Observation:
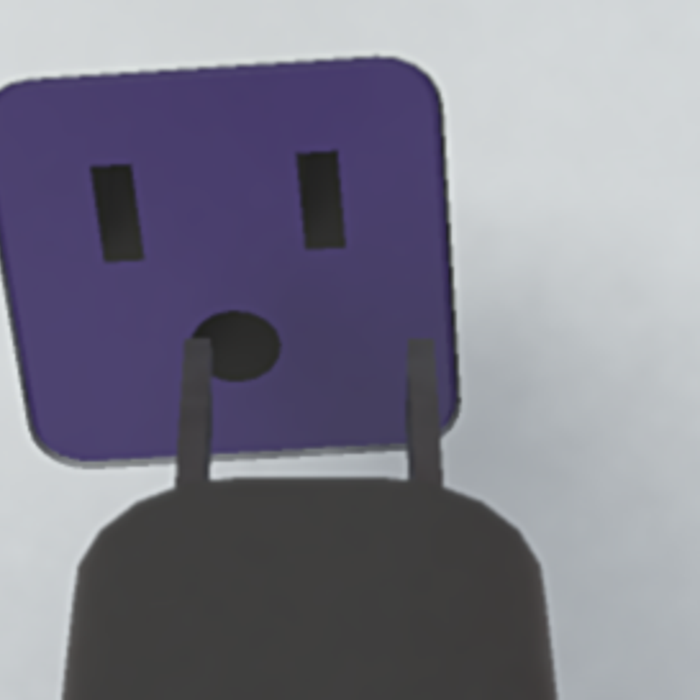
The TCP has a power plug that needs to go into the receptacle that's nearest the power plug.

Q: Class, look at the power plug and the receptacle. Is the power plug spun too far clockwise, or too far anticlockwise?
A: clockwise
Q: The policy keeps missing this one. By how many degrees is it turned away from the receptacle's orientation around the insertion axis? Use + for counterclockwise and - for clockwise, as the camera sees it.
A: -4.4°
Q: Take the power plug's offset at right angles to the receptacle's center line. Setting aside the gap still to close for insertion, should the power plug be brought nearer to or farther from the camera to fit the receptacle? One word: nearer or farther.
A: nearer
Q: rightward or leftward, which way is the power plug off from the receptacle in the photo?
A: rightward
